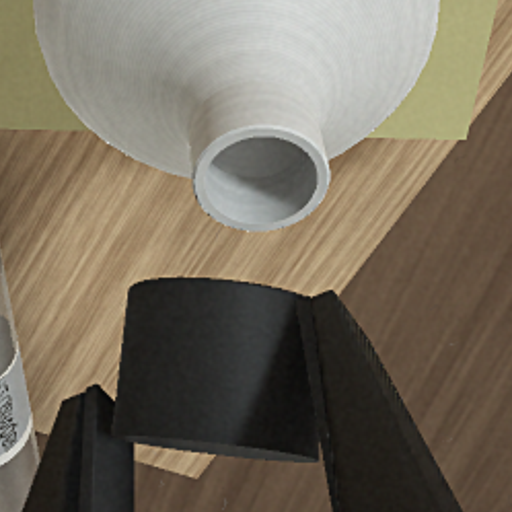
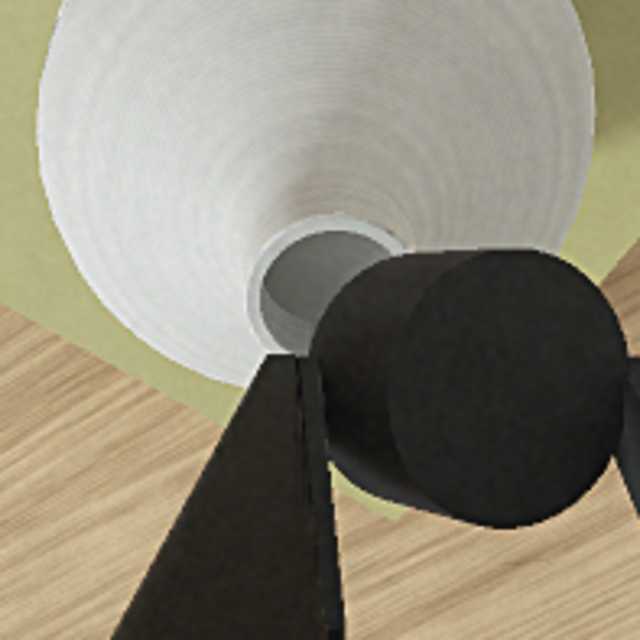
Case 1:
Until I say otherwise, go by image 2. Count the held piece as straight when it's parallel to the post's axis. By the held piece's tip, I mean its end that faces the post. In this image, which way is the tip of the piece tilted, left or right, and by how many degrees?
Left, 26.2 degrees
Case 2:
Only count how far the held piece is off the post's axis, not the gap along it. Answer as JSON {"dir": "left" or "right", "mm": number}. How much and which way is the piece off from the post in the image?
{"dir": "right", "mm": 6.2}
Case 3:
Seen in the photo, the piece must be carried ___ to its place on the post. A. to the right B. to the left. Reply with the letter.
B
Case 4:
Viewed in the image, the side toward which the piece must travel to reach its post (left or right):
Left
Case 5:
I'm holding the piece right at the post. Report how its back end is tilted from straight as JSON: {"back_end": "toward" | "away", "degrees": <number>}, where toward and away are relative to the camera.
{"back_end": "toward", "degrees": 21.3}
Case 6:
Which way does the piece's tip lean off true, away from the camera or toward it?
Away
